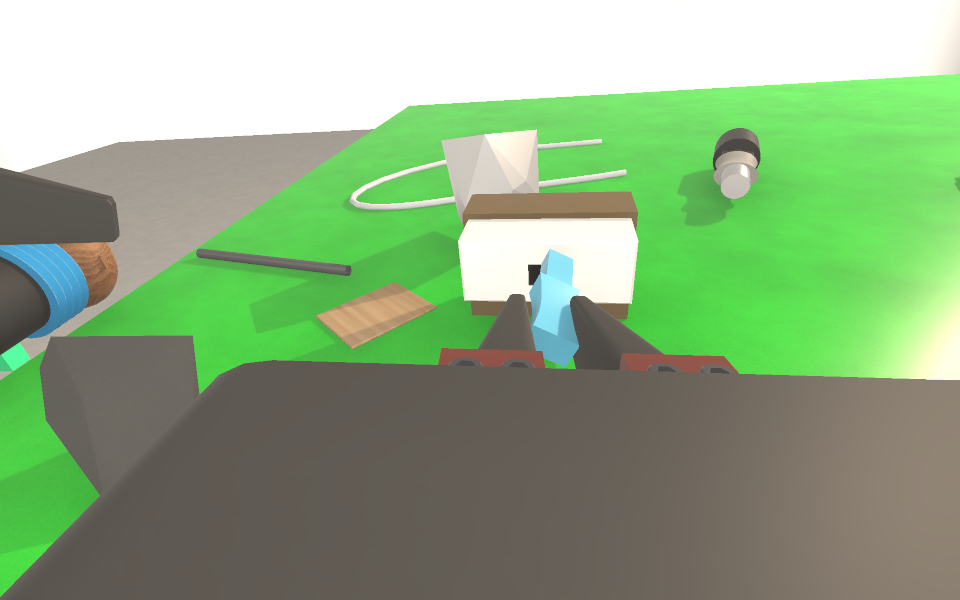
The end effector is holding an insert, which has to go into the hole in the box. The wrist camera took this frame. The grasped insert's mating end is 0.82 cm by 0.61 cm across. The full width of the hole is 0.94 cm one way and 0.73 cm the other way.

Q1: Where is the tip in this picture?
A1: x=557, y=260
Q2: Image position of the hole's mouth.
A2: x=543, y=275
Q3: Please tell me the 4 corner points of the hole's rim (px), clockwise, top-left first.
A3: x=529, y=265, x=557, y=265, x=557, y=284, x=529, y=284
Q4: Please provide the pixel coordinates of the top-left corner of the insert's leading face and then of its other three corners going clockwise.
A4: x=550, y=248, x=572, y=258, x=564, y=272, x=542, y=263
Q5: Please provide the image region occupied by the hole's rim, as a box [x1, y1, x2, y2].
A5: [529, 265, 557, 284]
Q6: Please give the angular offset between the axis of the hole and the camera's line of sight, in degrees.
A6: 28 degrees
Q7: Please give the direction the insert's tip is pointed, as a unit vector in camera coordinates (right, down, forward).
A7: [0.18, -0.54, 0.83]
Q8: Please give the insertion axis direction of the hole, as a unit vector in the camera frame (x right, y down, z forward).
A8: [0.15, -0.51, 0.85]
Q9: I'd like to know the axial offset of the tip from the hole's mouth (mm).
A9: 4.9 mm
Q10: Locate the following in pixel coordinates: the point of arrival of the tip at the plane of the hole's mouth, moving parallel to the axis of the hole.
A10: x=557, y=254
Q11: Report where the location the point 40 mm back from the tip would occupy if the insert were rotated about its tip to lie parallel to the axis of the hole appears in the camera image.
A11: x=554, y=331
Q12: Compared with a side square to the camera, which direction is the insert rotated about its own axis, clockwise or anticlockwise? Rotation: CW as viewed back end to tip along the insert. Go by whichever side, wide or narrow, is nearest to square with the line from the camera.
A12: clockwise
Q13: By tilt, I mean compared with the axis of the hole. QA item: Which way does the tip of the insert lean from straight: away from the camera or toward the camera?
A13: The tip leans 2° toward the camera.
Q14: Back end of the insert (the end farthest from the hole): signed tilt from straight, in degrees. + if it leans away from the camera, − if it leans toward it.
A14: 2°
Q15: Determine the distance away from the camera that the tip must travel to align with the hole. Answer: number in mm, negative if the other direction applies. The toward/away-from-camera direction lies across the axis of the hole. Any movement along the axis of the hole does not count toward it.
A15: +8.1
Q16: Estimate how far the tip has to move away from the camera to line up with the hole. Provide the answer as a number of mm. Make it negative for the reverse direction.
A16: +8.1
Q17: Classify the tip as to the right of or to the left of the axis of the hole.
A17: right
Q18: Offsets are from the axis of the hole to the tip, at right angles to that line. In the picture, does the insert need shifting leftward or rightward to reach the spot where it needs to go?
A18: It needs shifting leftward.
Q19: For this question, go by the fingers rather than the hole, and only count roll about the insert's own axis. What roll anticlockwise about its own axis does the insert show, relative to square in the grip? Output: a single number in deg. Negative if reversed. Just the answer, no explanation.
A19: -21
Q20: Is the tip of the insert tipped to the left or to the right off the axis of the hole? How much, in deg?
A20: right, 1 degree
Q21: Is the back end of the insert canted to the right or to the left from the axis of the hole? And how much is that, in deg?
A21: left, 1 degree
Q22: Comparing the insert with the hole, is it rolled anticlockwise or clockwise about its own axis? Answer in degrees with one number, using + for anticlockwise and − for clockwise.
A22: -26
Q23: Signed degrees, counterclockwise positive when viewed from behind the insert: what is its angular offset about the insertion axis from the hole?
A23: -26
